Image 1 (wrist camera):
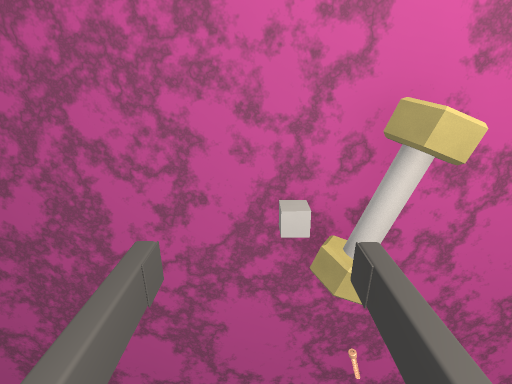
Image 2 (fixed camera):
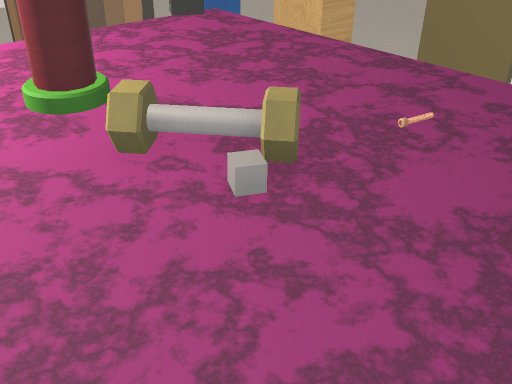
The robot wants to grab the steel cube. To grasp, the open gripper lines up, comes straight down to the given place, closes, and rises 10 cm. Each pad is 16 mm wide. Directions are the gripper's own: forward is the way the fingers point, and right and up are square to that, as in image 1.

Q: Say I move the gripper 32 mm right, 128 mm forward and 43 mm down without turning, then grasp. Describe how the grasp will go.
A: It's held firmly, and lifts cleanly.
